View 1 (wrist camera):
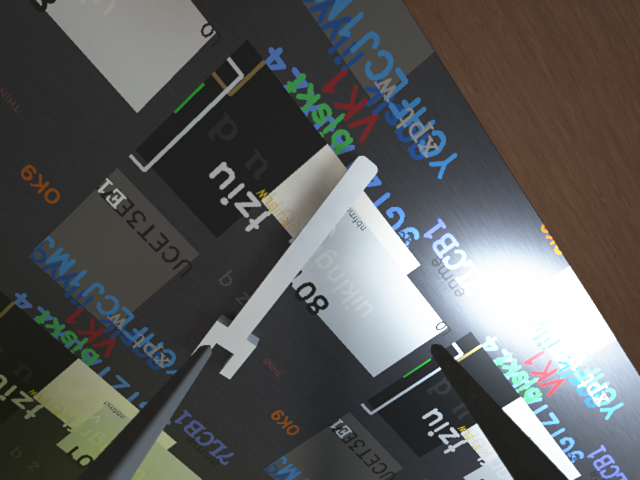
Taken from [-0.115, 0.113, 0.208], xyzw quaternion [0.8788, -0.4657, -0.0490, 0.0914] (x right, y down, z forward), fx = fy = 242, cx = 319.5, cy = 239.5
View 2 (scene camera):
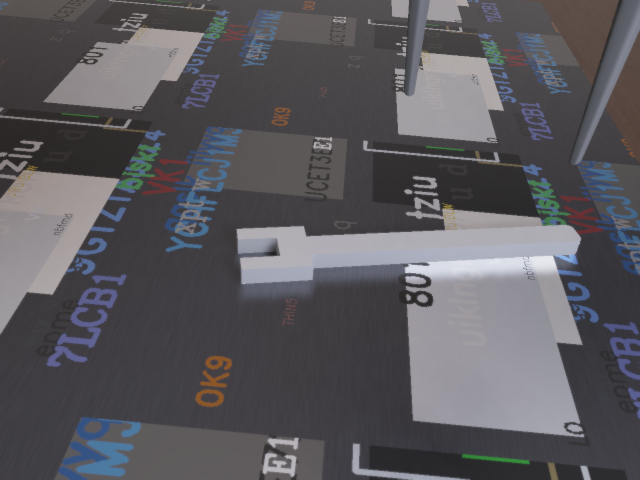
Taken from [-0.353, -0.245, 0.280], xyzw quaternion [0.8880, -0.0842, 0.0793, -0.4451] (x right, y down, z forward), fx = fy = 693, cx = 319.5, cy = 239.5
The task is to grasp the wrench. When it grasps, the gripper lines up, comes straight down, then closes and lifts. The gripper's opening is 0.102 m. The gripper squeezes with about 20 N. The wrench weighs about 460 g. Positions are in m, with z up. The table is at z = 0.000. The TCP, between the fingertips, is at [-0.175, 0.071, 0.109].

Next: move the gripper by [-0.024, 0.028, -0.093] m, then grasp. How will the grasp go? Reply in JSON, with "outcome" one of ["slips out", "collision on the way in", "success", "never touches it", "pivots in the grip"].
{"outcome": "never touches it"}
